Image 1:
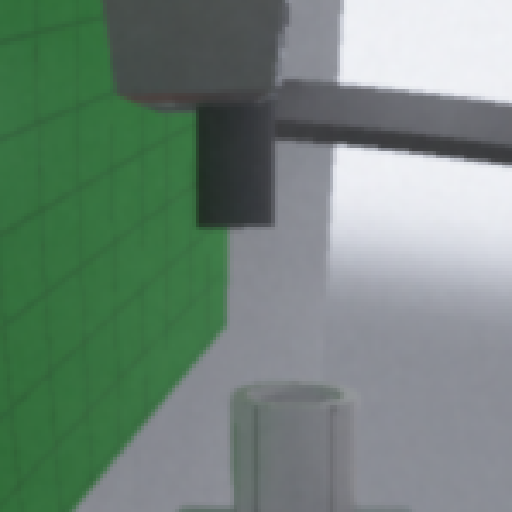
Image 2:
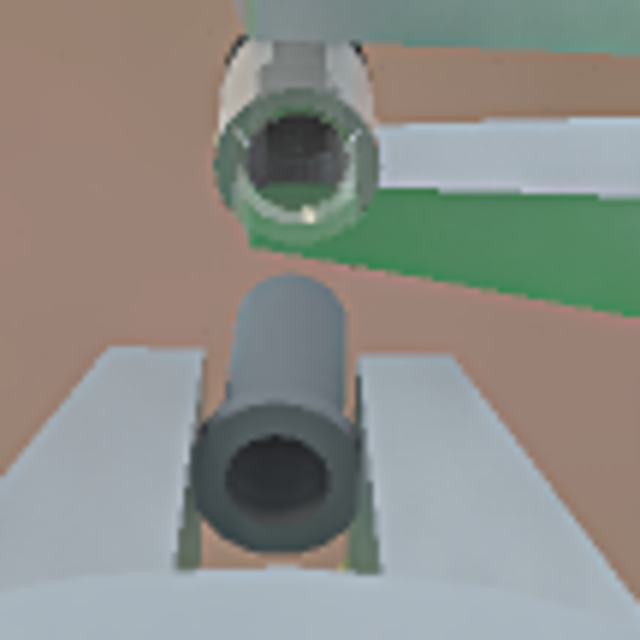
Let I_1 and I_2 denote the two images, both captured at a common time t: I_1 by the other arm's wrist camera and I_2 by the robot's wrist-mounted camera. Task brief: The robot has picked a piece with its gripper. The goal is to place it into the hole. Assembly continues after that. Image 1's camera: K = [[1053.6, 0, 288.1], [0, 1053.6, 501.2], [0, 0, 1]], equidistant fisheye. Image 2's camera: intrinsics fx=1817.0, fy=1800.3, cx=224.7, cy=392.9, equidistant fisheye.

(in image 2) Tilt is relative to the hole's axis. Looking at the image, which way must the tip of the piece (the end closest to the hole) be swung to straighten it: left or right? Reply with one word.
left
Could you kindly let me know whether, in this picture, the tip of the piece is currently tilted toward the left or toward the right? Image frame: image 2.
The tip is tilted toward the right.
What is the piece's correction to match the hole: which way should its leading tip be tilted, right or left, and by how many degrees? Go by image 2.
Left, 2 degrees
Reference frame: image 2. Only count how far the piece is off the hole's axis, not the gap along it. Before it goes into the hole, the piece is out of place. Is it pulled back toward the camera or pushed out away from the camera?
Pushed out
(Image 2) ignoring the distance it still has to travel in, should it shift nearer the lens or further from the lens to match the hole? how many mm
nearer the lens, 6 mm
